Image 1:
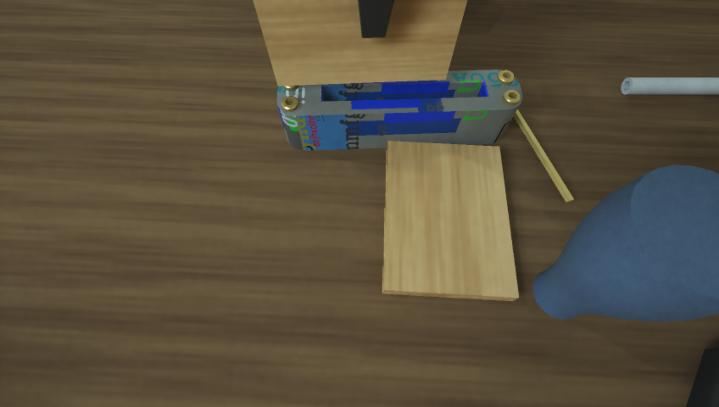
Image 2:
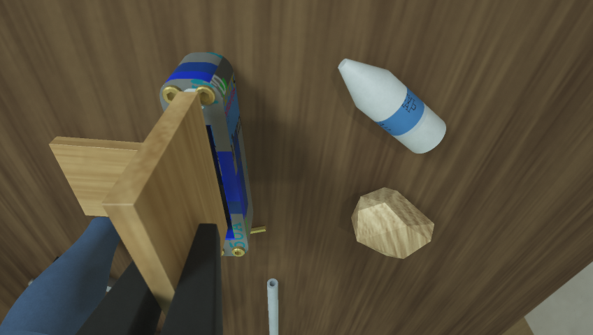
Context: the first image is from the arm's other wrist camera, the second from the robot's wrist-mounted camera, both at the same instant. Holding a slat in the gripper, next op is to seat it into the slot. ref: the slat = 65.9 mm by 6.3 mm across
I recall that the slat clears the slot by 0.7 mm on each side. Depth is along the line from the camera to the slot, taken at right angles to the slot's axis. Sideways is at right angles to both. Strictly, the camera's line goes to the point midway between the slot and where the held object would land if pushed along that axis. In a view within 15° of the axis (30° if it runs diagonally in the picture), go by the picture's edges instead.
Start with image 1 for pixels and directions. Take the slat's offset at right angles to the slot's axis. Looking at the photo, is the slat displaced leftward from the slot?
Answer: Yes
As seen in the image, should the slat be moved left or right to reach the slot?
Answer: Right
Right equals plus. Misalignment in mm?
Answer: -18 mm
